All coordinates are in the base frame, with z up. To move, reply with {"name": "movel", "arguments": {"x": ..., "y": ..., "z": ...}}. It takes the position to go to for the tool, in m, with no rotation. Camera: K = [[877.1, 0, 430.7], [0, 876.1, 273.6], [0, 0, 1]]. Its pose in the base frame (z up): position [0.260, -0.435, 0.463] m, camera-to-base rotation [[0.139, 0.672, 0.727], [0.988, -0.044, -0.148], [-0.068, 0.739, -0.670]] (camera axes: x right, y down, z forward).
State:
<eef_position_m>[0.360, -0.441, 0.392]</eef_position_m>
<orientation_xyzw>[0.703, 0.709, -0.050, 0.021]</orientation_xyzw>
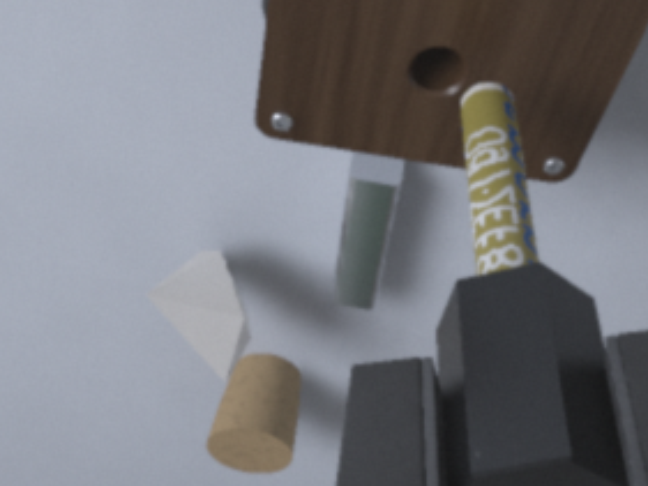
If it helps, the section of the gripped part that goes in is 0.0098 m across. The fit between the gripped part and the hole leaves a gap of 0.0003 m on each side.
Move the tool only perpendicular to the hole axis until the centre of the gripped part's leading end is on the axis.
{"name": "movel", "arguments": {"x": 0.360, "y": -0.450, "z": 0.393}}
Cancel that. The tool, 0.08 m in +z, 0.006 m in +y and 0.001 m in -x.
{"name": "movel", "arguments": {"x": 0.359, "y": -0.435, "z": 0.472}}
